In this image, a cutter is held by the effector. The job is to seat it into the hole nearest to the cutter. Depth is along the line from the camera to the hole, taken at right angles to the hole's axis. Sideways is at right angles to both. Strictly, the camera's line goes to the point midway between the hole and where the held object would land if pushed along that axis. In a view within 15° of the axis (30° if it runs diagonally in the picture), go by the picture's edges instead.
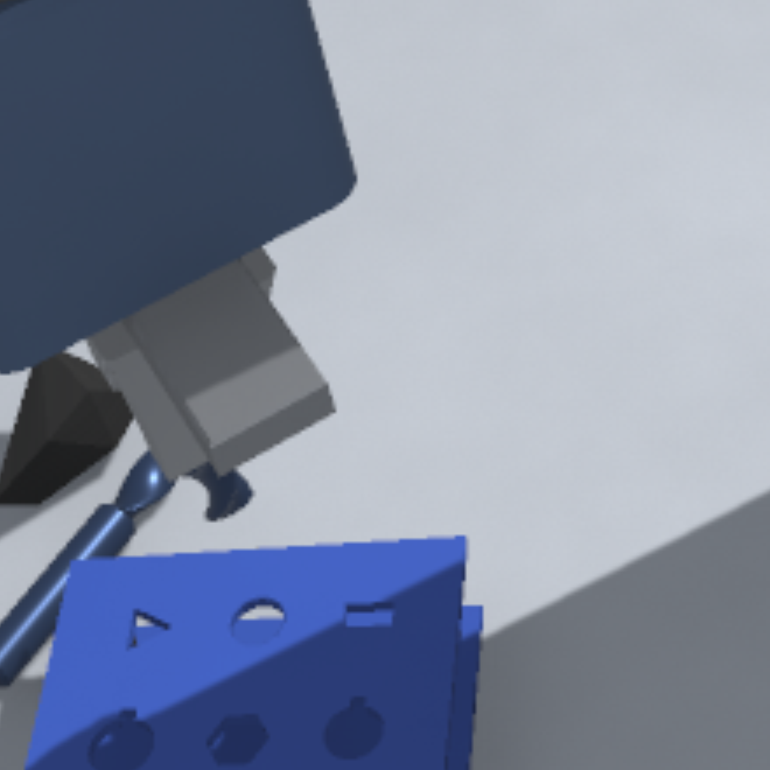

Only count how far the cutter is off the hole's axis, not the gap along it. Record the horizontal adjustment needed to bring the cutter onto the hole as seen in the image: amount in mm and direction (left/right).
1.3 mm left
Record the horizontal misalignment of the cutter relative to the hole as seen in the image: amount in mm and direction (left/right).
1.3 mm right
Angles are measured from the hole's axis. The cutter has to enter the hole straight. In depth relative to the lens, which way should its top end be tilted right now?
Away from the lens
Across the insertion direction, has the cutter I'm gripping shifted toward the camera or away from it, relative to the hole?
It has shifted toward the camera.
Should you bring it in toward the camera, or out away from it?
Out away from it
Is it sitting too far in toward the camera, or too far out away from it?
Too far in toward the camera
